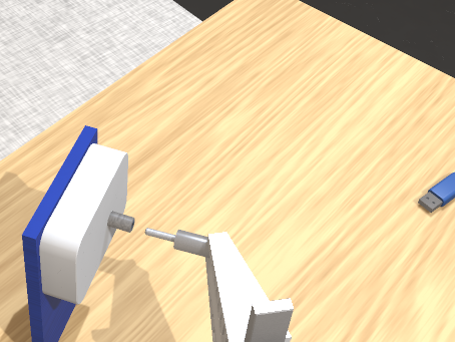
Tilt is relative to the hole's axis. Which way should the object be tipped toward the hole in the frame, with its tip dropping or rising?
rising
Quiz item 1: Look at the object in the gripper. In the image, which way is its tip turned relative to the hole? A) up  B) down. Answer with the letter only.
B
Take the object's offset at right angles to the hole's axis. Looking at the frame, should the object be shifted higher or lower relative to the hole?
Higher
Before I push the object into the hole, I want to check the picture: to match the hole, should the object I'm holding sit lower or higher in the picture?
higher
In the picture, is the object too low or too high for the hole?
It's too low in the picture.
